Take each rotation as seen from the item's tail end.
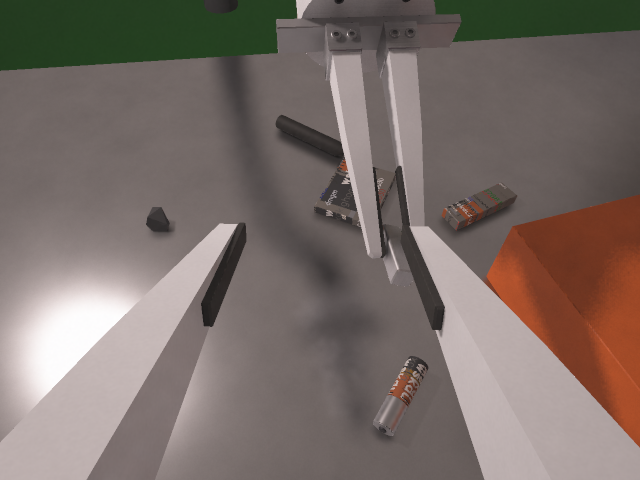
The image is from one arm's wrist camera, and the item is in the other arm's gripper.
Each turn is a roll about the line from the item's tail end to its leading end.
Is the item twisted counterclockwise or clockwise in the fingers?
counterclockwise
